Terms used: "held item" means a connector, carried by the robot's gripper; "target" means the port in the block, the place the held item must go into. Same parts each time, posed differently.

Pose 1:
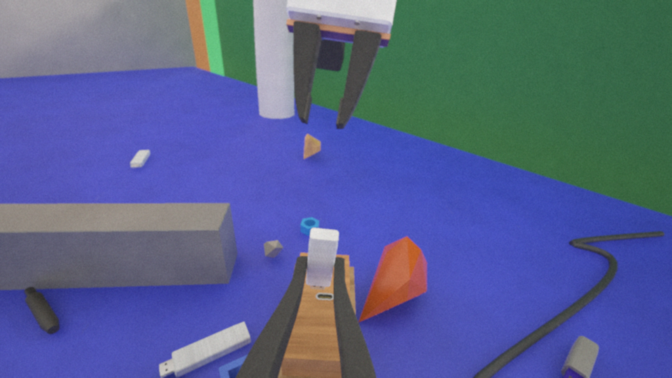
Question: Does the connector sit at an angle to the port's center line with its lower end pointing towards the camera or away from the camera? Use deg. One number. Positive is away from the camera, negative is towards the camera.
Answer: 12.9
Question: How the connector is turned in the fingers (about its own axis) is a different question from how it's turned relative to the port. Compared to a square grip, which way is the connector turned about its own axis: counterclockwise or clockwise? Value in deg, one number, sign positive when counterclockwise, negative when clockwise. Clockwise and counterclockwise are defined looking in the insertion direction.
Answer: -0.9
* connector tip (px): [317, 287]
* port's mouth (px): [324, 296]
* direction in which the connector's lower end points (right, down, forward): [-0.11, 0.73, 0.68]

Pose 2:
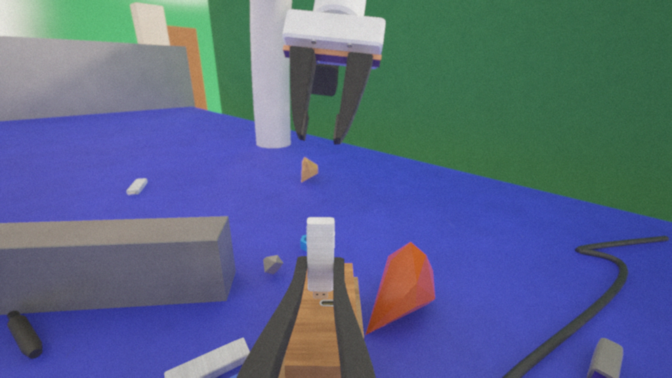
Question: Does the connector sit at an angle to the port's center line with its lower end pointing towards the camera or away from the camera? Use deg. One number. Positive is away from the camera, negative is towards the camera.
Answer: 1.4
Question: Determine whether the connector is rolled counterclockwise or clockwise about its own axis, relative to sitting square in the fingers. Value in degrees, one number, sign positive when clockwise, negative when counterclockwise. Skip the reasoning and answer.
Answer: -2.3
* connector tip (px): [320, 297]
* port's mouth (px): [329, 302]
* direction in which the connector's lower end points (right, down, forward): [-0.02, 0.91, 0.41]

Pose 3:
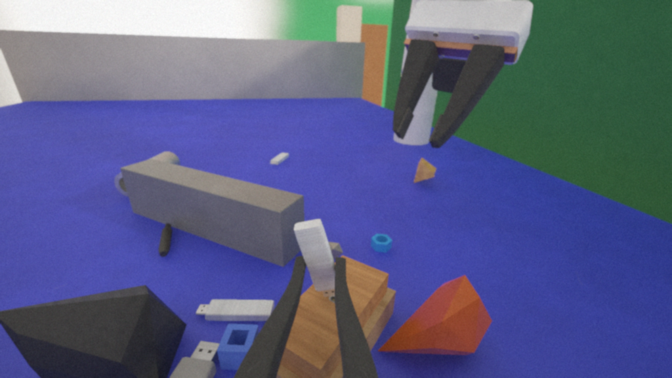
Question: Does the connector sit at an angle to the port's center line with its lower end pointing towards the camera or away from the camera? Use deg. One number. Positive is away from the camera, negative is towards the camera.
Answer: 4.6
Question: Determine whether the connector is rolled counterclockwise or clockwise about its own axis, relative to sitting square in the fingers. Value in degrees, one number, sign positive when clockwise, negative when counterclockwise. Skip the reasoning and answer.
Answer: -0.6
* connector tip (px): [331, 294]
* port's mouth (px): [337, 300]
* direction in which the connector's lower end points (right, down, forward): [0.23, 0.85, 0.47]

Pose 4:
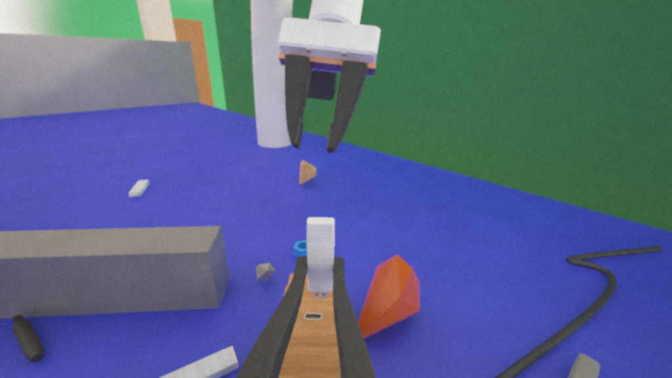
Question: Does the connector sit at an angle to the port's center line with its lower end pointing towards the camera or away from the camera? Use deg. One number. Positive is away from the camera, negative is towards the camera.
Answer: 0.0
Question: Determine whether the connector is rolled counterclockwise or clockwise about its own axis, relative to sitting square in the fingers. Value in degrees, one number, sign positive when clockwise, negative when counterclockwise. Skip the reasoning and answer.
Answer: -1.4
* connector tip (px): [320, 297]
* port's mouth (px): [313, 316]
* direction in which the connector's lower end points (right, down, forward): [-0.02, 0.91, 0.41]

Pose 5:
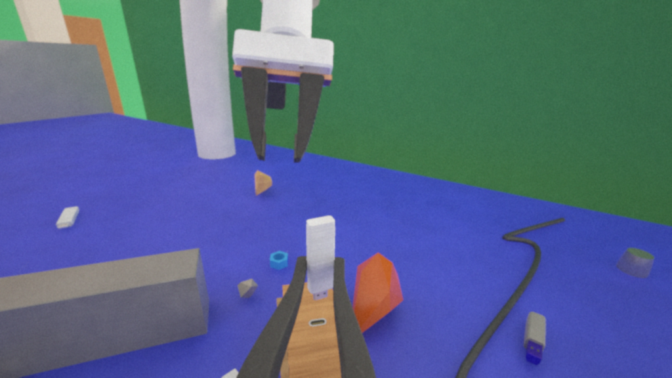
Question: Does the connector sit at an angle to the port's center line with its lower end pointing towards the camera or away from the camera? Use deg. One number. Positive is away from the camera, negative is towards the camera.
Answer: 0.8
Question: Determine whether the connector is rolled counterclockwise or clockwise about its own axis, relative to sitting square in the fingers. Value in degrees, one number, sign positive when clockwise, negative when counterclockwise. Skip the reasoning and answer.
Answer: -24.7
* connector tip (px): [320, 297]
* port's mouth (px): [317, 322]
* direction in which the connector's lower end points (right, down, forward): [-0.02, 0.91, 0.41]

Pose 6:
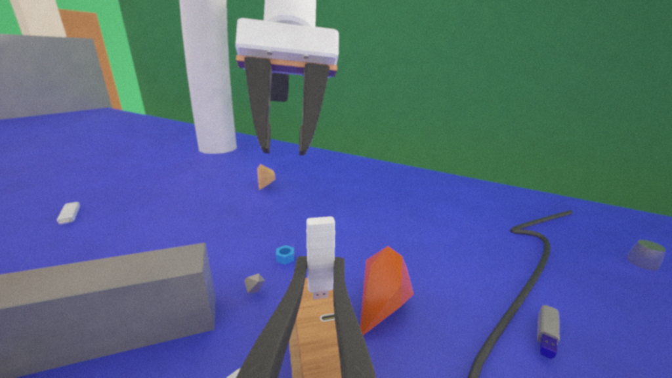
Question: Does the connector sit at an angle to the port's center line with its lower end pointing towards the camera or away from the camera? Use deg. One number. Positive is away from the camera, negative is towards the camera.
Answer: -0.1
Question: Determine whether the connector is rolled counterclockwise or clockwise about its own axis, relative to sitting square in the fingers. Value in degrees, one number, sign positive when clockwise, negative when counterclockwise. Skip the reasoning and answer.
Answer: -12.3
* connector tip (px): [320, 297]
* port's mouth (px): [329, 317]
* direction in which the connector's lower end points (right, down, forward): [-0.02, 0.91, 0.41]

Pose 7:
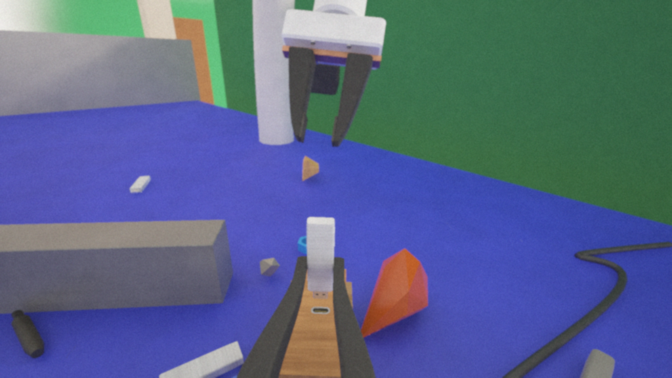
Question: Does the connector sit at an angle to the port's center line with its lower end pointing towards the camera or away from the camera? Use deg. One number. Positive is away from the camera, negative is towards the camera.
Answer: 0.0
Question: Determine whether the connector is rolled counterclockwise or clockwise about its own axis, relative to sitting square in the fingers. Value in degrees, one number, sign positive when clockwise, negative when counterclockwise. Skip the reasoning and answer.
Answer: 0.0
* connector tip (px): [320, 297]
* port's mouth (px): [320, 310]
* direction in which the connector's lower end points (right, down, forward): [-0.02, 0.91, 0.41]

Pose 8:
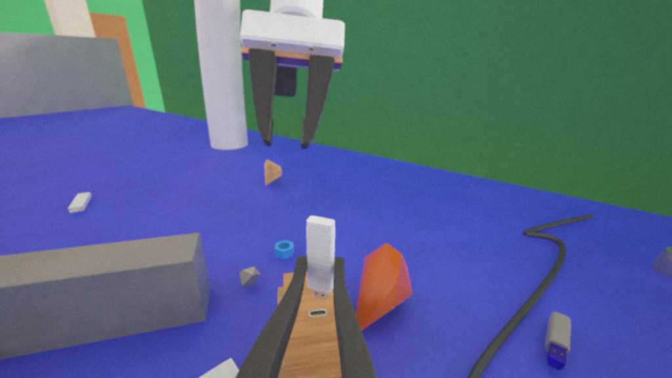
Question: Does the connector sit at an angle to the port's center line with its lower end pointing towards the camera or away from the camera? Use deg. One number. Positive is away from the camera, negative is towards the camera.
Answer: 0.0
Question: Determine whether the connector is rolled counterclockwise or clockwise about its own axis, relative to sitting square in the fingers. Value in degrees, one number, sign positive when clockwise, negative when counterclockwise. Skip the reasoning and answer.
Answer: 18.4
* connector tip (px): [320, 297]
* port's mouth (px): [318, 313]
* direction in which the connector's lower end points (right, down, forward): [-0.02, 0.91, 0.41]
